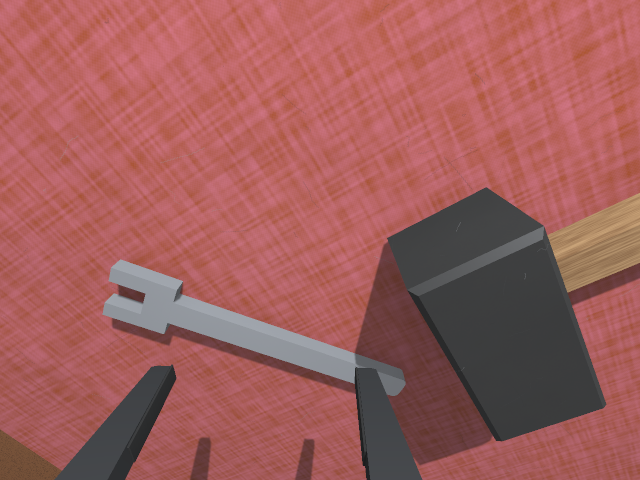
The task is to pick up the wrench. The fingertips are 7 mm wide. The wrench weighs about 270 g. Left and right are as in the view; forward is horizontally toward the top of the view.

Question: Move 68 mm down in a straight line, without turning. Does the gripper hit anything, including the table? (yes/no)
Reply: no
